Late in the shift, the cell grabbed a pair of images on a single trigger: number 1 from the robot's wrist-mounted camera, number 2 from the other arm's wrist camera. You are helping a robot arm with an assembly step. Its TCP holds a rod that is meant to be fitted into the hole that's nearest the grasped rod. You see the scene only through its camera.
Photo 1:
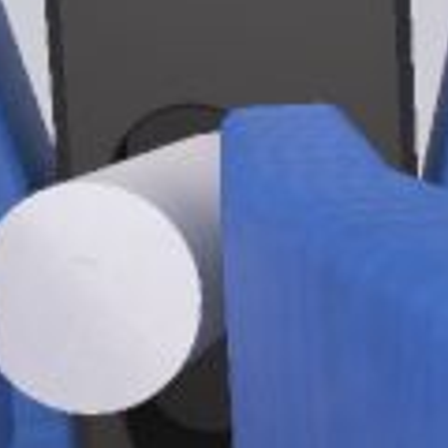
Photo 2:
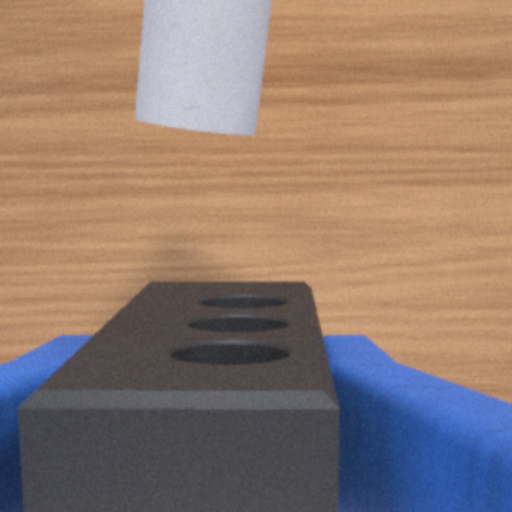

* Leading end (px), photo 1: (218, 221)
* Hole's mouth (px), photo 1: (190, 188)
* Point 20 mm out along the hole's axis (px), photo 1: (178, 230)
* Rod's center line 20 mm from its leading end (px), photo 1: (167, 250)
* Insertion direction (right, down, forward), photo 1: [0.05, -0.19, 0.98]
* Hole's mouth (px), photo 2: (230, 351)
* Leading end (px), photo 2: (195, 125)
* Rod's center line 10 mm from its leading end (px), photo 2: (205, 31)
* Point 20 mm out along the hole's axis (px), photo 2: (228, 180)
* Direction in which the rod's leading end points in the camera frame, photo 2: [-0.13, 0.94, 0.31]
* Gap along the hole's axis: 26.0 mm
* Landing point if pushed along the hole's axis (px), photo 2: (199, 354)
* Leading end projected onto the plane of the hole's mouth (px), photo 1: (229, 167)
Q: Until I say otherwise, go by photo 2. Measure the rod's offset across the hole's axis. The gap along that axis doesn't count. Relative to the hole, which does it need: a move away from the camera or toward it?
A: away
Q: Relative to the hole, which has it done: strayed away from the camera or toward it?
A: toward
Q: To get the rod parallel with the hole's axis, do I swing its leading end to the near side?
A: Yes
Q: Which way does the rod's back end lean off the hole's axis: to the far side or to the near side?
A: Near side
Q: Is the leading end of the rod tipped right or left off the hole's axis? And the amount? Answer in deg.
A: 7° left
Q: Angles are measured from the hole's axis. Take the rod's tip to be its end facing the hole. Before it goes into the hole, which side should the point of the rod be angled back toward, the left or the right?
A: It should be angled back toward the right.
